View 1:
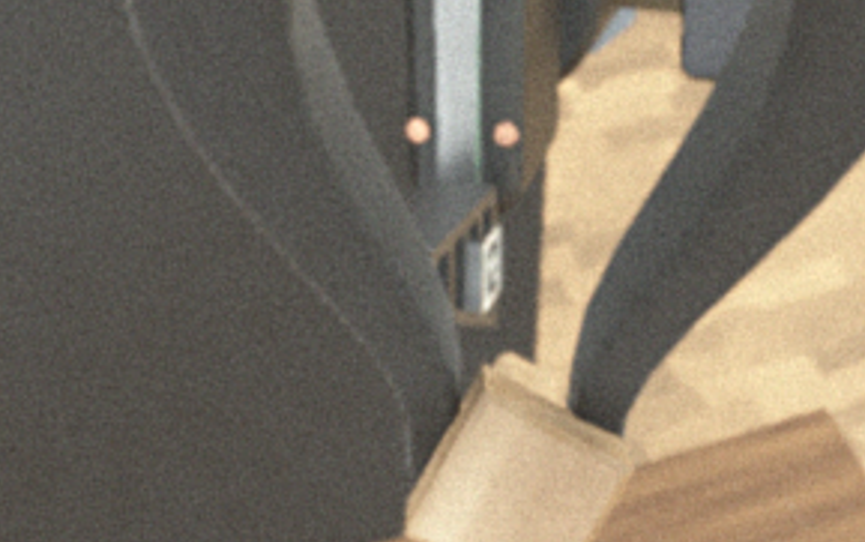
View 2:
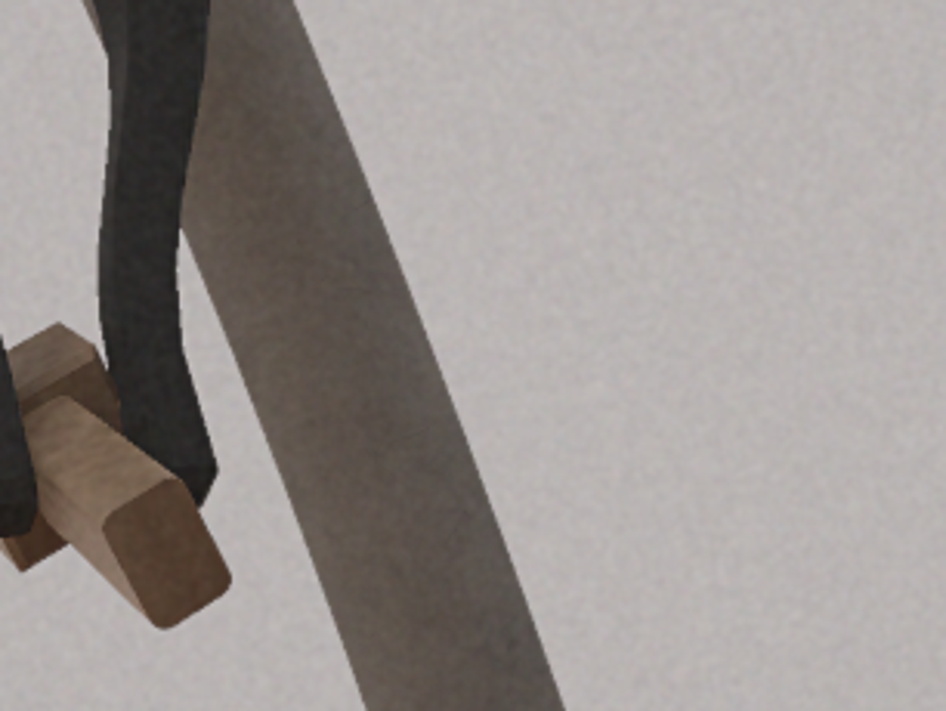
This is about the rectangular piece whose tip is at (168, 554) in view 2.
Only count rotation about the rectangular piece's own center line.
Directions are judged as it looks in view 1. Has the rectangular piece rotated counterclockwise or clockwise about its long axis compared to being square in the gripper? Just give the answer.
Clockwise
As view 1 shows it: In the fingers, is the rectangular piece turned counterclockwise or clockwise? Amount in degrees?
Clockwise, 28 degrees
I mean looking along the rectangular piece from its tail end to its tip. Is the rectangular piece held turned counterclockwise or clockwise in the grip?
Clockwise
